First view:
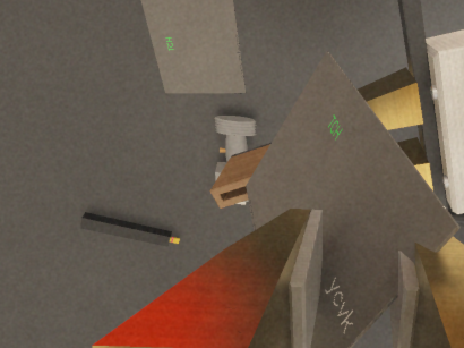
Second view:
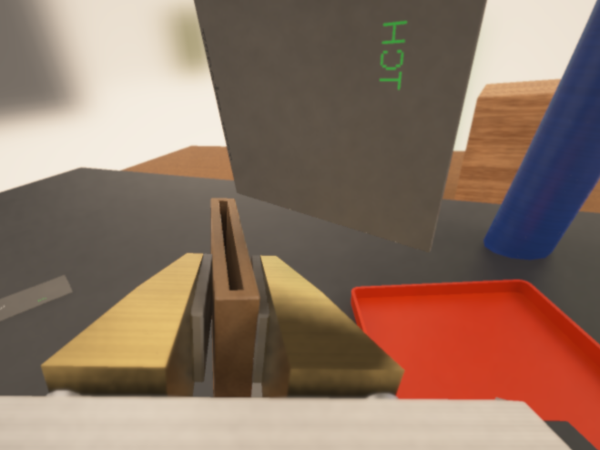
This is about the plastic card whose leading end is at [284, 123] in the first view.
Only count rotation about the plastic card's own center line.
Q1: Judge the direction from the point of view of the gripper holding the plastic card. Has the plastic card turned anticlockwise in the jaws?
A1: No

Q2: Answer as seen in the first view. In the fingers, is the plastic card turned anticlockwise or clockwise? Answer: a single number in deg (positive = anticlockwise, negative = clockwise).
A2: -34

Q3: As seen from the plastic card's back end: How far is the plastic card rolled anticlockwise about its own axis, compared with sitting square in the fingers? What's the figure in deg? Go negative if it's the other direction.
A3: -34
